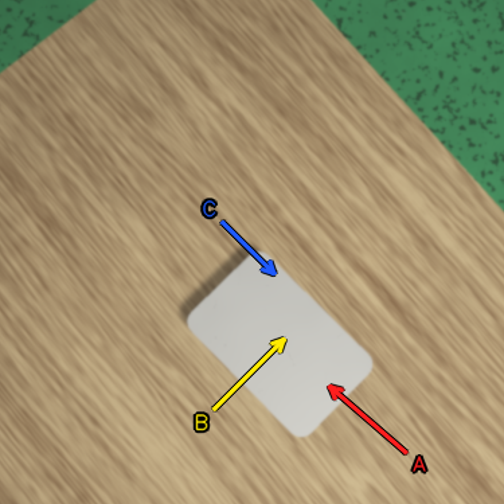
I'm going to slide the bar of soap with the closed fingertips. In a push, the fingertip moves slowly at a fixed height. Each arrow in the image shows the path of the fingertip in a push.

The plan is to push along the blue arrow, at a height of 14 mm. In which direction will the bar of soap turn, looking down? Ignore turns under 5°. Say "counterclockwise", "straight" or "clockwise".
clockwise
